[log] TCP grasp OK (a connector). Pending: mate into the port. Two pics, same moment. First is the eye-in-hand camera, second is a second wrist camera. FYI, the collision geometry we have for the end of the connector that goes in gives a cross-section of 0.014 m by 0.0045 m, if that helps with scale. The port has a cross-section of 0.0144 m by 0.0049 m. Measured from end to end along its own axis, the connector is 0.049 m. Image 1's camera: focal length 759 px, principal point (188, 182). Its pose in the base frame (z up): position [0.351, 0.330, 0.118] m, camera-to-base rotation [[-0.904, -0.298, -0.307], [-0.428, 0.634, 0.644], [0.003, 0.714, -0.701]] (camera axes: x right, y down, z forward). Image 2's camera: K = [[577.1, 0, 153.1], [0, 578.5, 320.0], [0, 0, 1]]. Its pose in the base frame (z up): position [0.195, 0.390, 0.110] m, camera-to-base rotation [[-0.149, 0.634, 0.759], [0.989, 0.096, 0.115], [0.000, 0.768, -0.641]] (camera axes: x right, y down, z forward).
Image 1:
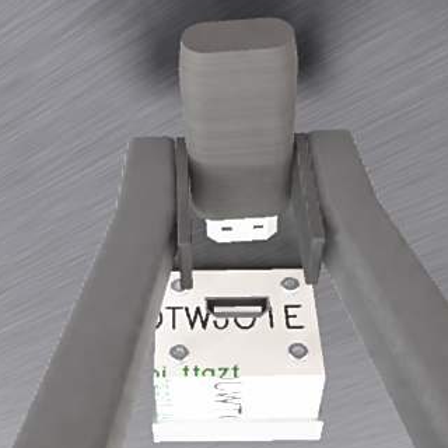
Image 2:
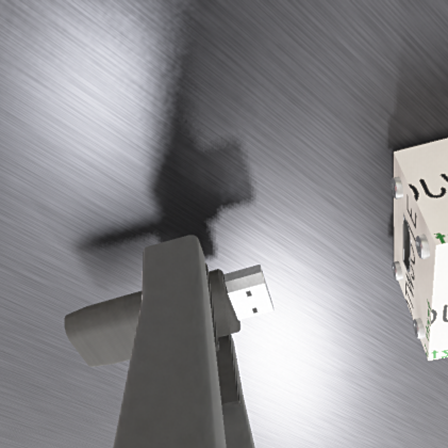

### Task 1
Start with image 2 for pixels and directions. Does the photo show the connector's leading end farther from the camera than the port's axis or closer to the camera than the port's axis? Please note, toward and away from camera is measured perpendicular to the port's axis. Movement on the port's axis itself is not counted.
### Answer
Closer
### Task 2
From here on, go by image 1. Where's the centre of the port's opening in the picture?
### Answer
(237, 307)
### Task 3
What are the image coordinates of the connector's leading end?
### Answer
(241, 232)
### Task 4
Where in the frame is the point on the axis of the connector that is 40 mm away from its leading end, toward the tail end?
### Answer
(238, 81)
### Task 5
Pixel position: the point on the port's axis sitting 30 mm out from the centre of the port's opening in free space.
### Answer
(241, 224)
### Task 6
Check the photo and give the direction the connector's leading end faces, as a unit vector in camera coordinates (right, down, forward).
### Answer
[0.07, 0.67, 0.74]
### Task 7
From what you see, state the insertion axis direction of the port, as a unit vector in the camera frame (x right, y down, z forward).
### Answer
[0.02, 0.70, 0.71]
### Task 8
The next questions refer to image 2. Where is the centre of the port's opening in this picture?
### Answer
(406, 246)
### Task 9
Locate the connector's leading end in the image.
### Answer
(268, 290)
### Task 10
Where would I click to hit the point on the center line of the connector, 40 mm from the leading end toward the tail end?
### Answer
(113, 332)
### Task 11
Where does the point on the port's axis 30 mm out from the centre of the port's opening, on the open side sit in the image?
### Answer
(275, 275)
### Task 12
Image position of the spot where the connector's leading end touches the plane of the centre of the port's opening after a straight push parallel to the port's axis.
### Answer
(412, 260)
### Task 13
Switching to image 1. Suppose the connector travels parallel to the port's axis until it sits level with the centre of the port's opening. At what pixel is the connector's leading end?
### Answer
(238, 322)
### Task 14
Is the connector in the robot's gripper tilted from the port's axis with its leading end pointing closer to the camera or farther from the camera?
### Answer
Farther
